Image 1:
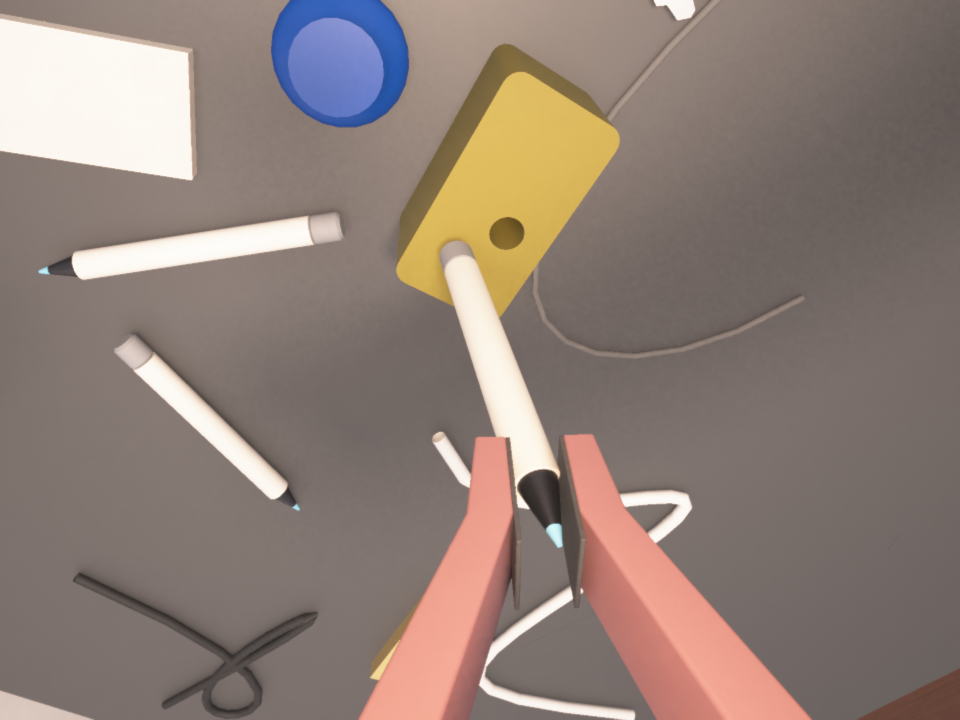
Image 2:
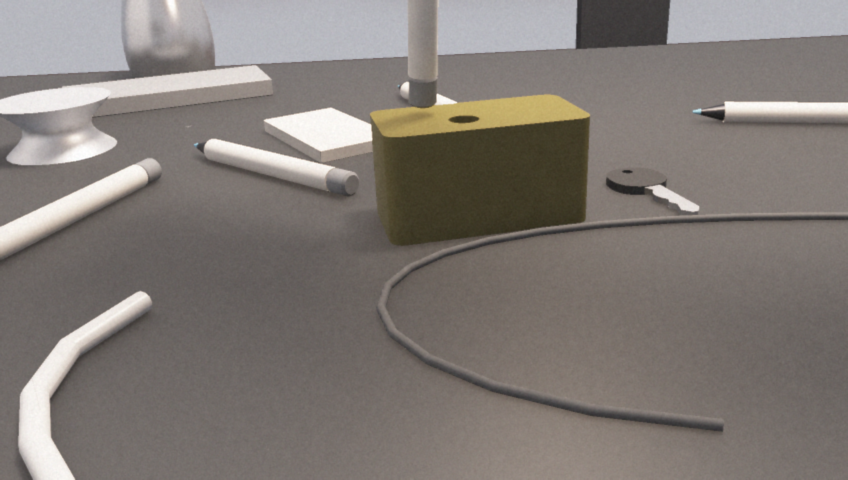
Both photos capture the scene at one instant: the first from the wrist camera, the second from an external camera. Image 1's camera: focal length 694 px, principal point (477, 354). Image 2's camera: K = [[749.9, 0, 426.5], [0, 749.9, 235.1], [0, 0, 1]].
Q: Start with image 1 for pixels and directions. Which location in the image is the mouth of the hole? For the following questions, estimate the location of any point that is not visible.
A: (506, 233)
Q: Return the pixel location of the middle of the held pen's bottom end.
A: (455, 253)
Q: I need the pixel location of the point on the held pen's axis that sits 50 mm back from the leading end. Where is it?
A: (494, 363)
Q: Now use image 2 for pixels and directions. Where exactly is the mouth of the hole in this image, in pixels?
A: (463, 119)
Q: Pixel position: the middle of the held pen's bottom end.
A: (422, 104)
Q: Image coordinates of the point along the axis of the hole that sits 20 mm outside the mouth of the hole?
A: (462, 55)
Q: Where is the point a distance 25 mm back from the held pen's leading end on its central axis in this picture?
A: (422, 27)
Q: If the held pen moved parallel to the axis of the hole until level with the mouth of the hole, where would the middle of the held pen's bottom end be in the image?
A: (423, 114)
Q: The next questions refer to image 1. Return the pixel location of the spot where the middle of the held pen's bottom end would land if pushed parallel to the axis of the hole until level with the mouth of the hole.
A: (455, 248)
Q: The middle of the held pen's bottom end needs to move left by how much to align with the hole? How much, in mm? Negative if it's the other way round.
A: -15.2
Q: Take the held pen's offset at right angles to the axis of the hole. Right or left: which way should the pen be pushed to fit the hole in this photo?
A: It should be pushed to the right.
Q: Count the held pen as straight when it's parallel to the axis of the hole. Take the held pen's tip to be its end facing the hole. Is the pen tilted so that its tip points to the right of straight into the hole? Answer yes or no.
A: no
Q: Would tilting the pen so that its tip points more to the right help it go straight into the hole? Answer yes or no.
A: yes
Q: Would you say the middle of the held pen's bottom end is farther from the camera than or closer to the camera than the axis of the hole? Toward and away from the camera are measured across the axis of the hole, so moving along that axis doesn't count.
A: Farther
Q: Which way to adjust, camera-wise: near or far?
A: Near.
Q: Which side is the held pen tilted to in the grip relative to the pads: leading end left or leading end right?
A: Left
